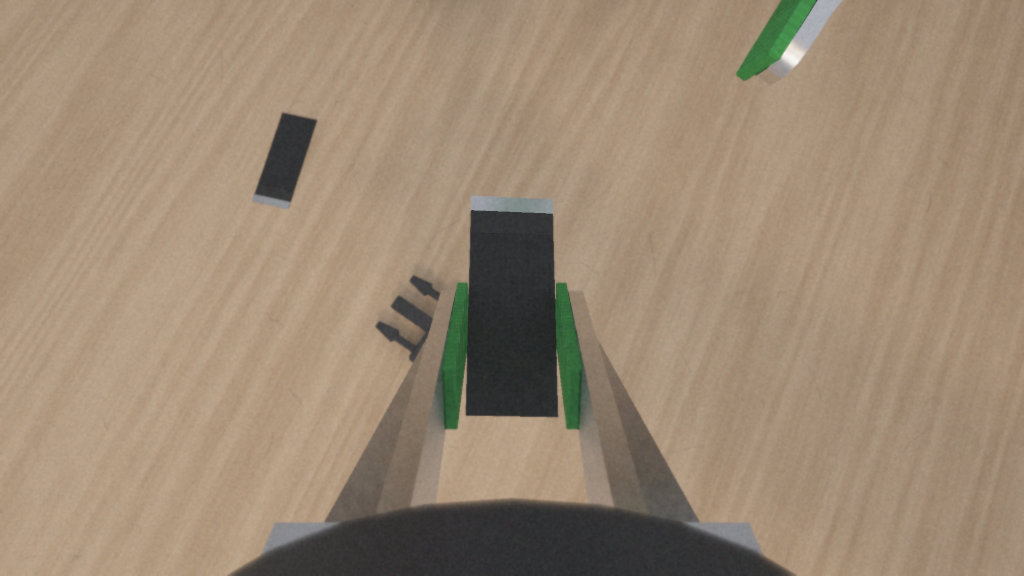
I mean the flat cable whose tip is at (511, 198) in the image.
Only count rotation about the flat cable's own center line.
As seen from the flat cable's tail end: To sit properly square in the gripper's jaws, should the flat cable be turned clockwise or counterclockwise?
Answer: Counterclockwise

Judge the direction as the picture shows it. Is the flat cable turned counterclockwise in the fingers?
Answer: No

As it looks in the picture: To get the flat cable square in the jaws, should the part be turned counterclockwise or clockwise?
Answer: Counterclockwise
